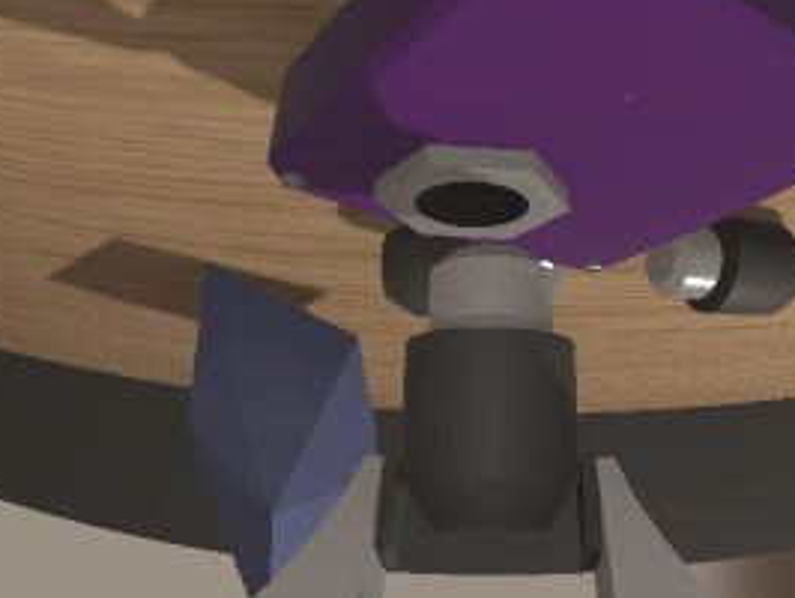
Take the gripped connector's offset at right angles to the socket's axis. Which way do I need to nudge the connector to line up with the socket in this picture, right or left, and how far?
Left, 3.0 mm

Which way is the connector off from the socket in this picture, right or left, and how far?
Right, 3.0 mm

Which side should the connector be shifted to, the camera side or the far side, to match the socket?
The far side, 3.1 mm.
